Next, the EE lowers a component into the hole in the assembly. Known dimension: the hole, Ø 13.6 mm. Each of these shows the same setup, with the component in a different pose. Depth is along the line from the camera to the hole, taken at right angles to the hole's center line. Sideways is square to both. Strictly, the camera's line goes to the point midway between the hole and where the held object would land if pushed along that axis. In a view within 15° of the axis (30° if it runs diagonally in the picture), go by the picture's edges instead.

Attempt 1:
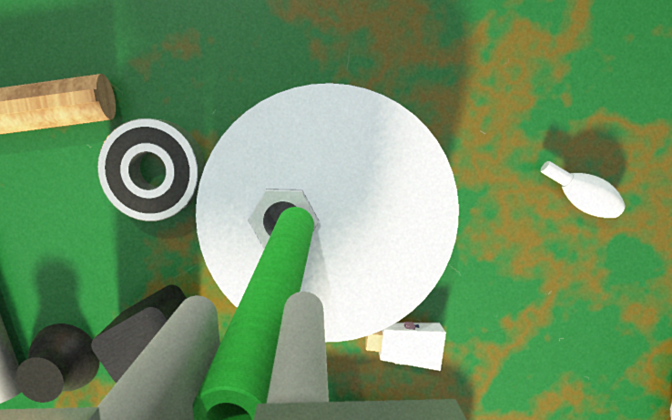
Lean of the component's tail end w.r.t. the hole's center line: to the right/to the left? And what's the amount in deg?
Left, 3°
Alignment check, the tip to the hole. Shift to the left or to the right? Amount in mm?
Left, 4.3 mm
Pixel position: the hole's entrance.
(283, 221)

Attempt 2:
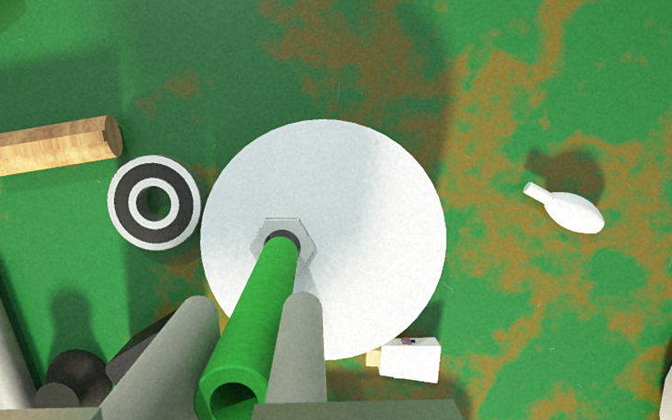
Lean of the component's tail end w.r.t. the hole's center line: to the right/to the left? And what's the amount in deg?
0°
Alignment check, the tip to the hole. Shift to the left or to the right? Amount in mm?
0.0 mm
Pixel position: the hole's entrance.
(282, 248)

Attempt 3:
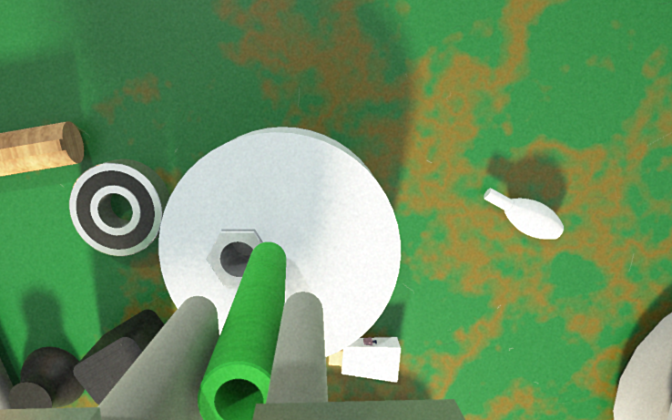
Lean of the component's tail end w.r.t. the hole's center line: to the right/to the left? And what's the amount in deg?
Right, 1°
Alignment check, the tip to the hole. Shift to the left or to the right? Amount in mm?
Left, 9.8 mm
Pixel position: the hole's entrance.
(238, 259)

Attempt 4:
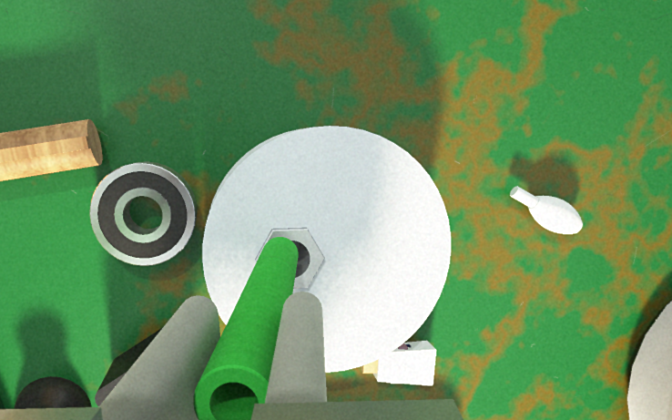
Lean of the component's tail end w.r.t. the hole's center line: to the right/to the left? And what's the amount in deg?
Left, 9°
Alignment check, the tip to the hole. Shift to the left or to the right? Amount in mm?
Right, 3.9 mm
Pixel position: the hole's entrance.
(290, 259)

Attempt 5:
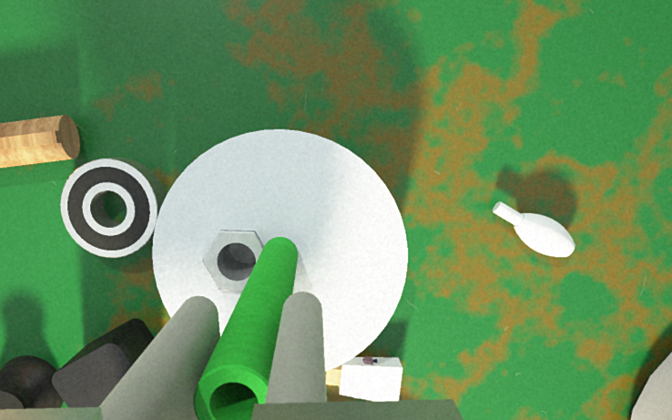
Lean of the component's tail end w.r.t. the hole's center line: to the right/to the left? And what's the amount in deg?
0°
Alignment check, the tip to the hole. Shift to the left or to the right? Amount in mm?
Left, 15.2 mm
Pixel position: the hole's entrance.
(236, 261)

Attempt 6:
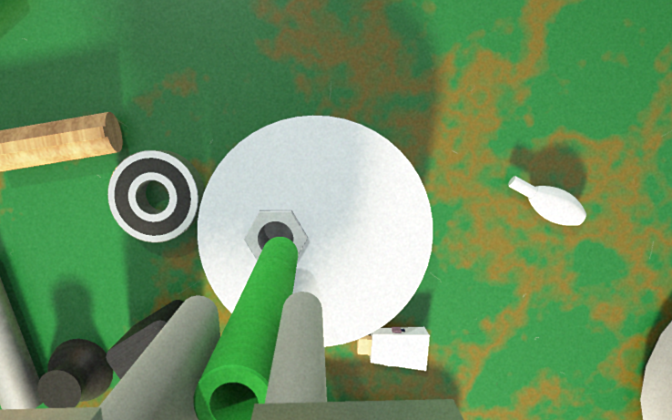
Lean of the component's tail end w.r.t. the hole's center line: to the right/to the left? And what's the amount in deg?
0°
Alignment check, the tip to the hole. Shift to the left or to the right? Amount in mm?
Left, 3.0 mm
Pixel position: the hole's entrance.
(275, 239)

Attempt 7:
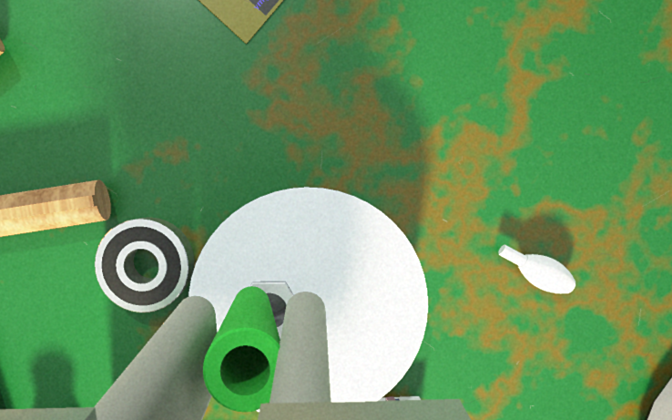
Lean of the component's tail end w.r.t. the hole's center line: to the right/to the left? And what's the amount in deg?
Right, 4°
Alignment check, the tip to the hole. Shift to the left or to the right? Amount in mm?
Right, 5.5 mm
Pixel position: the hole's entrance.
(269, 311)

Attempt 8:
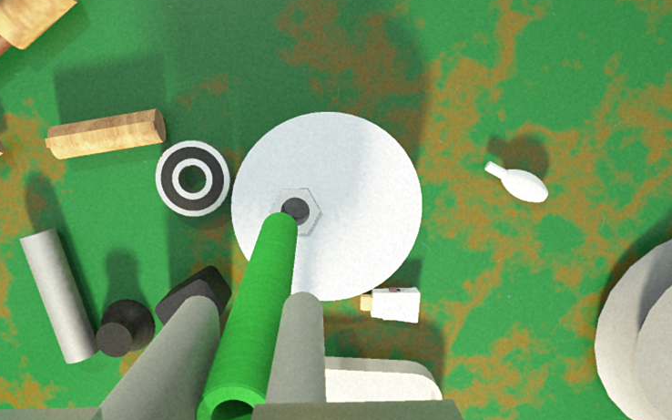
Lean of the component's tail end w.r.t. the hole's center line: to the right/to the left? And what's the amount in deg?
0°
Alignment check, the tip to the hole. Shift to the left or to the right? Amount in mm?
Right, 2.7 mm
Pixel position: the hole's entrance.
(295, 211)
